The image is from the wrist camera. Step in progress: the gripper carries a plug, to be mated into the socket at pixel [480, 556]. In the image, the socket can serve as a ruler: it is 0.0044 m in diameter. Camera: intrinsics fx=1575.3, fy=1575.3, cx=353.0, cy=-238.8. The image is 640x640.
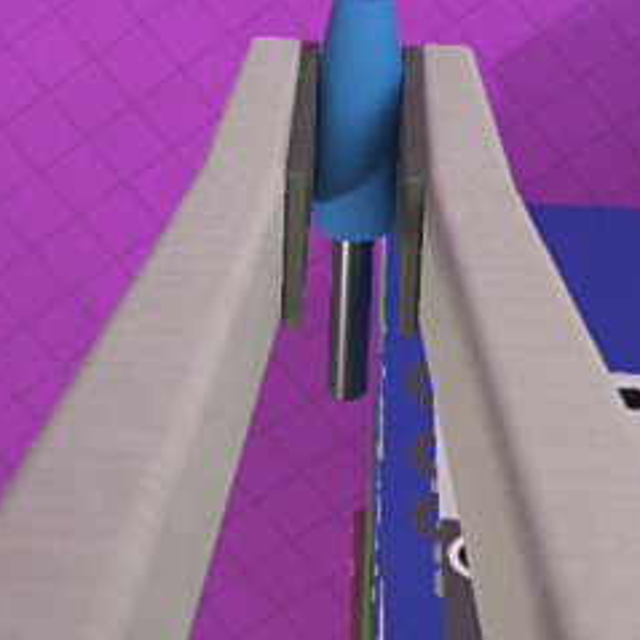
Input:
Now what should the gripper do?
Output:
Move the plug 13 mm to the right and 4 mm toward the viewer. Then slide it straight in.
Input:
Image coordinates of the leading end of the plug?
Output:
(346, 392)
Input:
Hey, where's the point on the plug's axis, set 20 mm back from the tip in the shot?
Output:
(354, 200)
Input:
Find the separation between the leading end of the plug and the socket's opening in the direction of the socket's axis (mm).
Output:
13
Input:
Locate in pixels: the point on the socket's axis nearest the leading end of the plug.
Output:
(488, 431)
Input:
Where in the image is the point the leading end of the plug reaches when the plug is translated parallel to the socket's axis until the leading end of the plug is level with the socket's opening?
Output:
(341, 514)
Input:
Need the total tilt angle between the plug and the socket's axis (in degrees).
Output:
0.0
